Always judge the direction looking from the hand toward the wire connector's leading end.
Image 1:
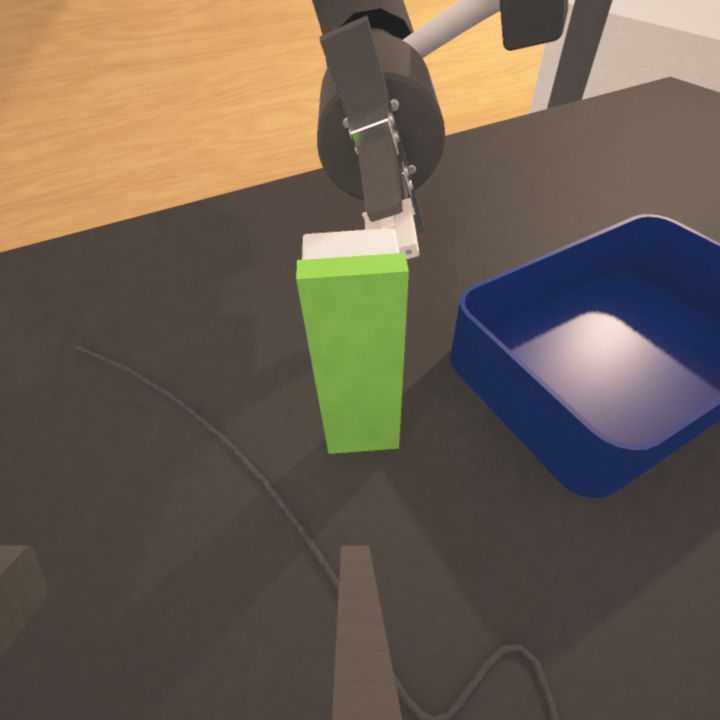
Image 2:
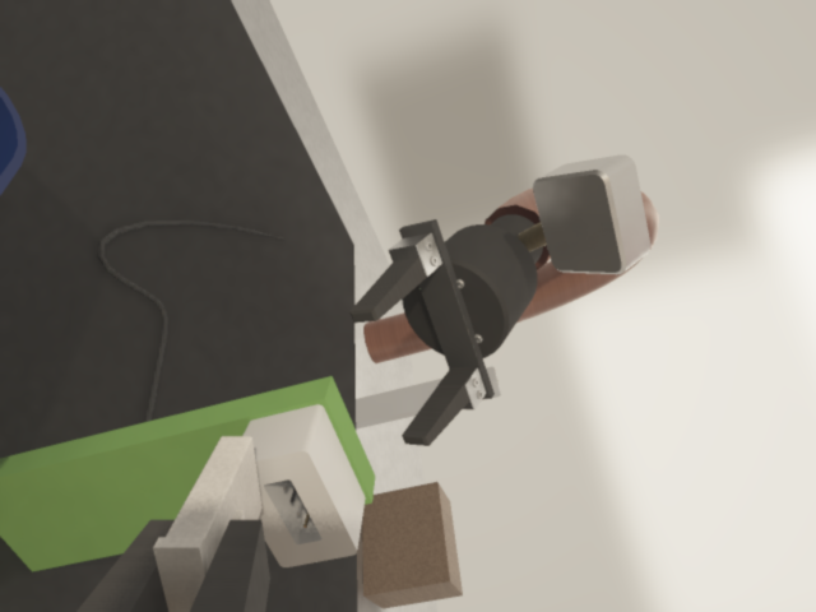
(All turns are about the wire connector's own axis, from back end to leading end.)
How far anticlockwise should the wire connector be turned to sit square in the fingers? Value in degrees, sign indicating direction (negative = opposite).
0
